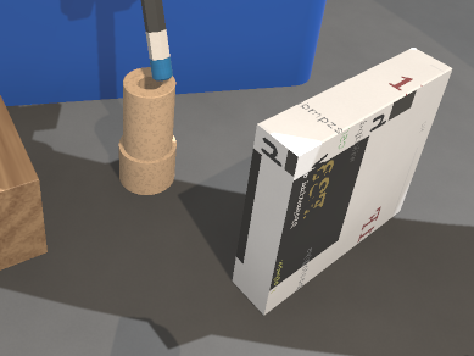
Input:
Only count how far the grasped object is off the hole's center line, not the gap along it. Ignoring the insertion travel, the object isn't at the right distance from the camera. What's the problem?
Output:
It's too close to the camera.

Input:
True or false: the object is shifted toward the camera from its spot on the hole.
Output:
True

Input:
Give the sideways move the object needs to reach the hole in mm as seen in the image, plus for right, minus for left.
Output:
-5.8 mm

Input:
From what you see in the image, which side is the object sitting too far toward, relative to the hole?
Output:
The right

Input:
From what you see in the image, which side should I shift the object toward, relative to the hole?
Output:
The left

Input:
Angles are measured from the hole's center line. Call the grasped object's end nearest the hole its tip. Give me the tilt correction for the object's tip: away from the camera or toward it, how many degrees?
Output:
Away from the camera, 19°

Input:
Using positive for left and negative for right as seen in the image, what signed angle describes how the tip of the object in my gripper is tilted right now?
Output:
-10°

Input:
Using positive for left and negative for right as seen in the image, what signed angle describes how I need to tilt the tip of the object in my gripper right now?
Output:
10°
